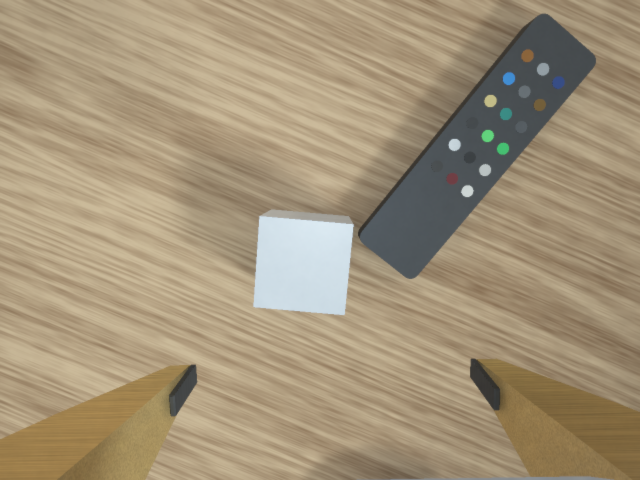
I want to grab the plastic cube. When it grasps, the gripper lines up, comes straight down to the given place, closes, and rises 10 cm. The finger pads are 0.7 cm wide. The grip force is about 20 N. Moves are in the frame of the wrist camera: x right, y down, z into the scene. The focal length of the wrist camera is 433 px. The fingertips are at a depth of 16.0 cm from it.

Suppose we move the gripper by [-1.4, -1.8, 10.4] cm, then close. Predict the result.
It's held firmly, and lifts cleanly.

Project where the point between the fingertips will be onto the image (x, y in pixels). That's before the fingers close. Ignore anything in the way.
[303, 289]

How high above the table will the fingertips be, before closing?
2.5 cm

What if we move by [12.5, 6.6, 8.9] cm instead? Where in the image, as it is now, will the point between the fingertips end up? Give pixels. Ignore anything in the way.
[545, 438]

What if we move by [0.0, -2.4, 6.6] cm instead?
[328, 286]
